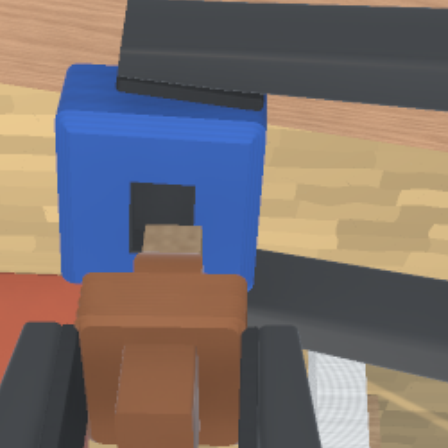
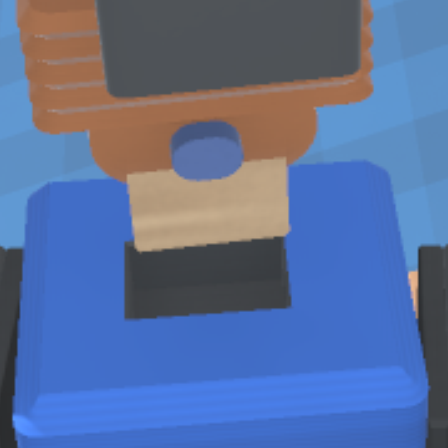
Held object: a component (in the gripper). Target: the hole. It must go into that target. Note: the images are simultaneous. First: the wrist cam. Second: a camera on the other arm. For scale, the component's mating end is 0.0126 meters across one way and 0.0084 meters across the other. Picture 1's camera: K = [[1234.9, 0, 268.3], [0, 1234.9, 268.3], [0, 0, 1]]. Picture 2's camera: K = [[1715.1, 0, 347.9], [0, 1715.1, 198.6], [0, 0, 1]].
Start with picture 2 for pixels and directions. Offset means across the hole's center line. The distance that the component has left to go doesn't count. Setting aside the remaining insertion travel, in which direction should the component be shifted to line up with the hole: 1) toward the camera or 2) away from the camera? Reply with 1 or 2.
2
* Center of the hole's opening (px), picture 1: (161, 220)
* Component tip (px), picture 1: (175, 256)
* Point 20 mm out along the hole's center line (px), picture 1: (152, 304)
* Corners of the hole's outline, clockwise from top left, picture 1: (131, 183), (193, 187), (190, 255), (131, 251)
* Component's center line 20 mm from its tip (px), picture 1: (166, 347)
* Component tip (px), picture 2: (208, 212)
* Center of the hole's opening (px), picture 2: (206, 273)
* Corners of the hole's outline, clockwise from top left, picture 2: (127, 243), (280, 232), (287, 305), (127, 317)
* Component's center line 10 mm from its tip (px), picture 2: (200, 117)
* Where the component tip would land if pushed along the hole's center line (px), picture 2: (215, 294)
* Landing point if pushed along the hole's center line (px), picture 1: (178, 218)
